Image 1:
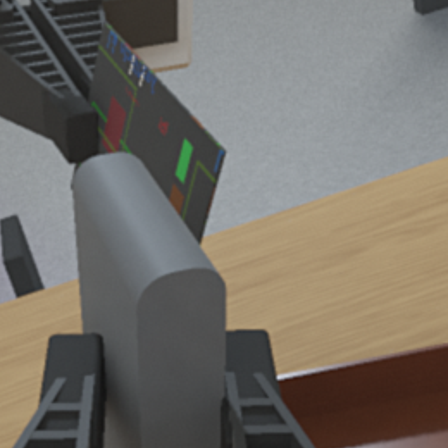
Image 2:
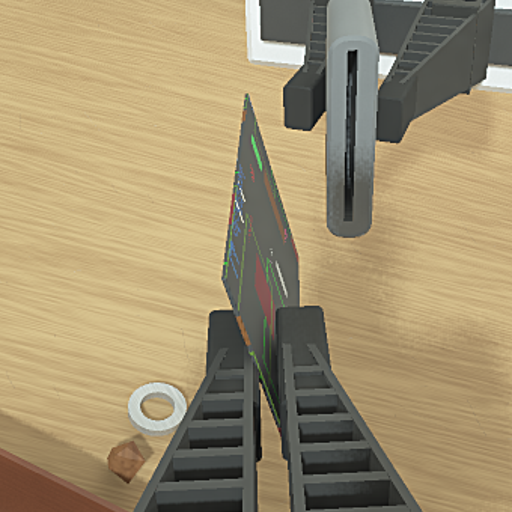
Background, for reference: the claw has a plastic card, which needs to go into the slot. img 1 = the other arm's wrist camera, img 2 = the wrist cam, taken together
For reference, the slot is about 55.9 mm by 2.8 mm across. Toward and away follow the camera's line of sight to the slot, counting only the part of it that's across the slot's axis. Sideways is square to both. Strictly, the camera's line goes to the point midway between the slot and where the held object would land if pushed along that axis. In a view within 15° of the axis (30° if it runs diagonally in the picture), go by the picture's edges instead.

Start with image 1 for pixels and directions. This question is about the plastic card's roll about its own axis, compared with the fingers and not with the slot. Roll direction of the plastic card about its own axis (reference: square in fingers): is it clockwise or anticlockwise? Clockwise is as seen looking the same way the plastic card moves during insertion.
Anticlockwise
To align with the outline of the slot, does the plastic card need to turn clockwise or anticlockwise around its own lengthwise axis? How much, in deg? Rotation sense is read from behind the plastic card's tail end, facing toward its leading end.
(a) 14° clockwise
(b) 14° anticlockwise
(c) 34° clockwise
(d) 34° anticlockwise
a
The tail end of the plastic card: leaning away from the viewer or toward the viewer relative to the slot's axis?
Toward
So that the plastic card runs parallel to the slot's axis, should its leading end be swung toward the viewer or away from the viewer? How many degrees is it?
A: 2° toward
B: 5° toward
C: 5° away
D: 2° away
A
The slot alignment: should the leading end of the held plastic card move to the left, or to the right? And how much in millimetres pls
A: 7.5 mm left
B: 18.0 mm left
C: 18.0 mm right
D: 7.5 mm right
B
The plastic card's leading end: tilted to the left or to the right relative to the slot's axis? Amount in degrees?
Right, 1°
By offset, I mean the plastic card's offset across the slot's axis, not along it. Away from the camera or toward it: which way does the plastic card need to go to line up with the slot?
toward
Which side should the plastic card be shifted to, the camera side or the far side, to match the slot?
The camera side, 13.8 mm.
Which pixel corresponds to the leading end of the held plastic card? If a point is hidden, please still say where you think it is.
(195, 260)
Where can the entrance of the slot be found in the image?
(115, 293)
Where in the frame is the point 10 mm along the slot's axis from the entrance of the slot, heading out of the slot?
(102, 267)
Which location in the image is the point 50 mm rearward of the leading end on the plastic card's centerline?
(125, 161)
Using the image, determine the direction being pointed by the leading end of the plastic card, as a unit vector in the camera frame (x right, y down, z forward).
[0.36, 0.47, -0.81]
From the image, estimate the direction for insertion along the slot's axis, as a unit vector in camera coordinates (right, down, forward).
[0.32, 0.45, -0.83]
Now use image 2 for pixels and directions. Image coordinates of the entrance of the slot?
(350, 141)
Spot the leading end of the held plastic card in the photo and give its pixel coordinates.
(273, 179)
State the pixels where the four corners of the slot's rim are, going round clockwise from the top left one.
(347, 50), (357, 50), (352, 221), (343, 221)
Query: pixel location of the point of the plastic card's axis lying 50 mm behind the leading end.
(269, 281)
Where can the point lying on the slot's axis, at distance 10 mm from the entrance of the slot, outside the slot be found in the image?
(351, 157)
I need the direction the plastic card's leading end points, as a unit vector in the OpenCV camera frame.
[0.00, -0.50, 0.86]
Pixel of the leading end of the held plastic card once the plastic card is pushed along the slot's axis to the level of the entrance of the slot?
(275, 157)
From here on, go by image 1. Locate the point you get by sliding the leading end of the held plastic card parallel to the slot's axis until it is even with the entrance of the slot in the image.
(217, 293)
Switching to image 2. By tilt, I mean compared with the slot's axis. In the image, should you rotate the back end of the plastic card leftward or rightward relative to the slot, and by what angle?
Leftward, 2°
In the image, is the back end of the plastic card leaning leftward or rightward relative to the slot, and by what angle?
Rightward, 2°
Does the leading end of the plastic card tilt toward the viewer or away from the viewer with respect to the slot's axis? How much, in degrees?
Away, 2°
